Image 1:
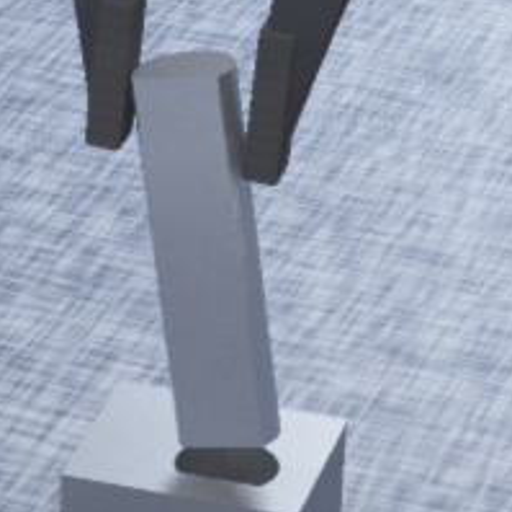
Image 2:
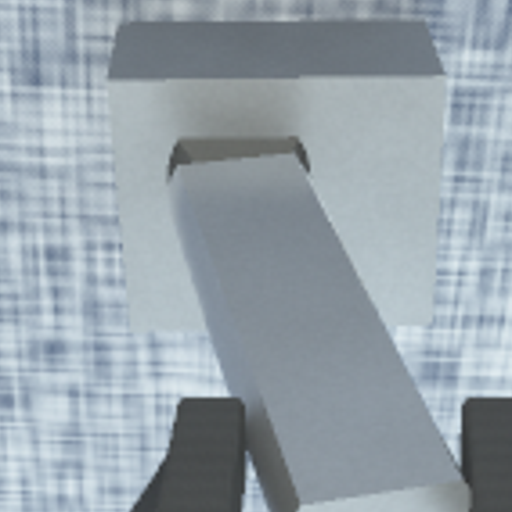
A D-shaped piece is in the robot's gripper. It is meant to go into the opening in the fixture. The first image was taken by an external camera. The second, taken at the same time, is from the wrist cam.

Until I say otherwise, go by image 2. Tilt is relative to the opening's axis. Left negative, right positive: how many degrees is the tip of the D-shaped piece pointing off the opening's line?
-11°
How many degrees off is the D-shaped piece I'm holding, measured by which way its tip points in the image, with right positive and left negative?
-11°
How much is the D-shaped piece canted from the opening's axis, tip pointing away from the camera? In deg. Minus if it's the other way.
-4
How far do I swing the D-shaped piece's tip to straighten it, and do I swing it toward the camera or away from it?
4°, away from the camera
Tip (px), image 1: (229, 434)
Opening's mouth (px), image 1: (227, 464)
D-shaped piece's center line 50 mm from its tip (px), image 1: (188, 112)
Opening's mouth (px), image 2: (239, 177)
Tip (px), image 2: (238, 196)
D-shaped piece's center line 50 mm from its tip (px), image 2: (359, 482)
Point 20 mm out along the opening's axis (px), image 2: (241, 258)
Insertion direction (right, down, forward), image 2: [-0.08, -0.58, 0.81]
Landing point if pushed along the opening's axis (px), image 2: (238, 177)
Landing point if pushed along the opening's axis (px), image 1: (228, 464)
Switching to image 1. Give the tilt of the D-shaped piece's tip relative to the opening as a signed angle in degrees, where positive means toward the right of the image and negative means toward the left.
+9°
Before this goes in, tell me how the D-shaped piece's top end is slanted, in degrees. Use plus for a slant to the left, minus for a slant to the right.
+9°
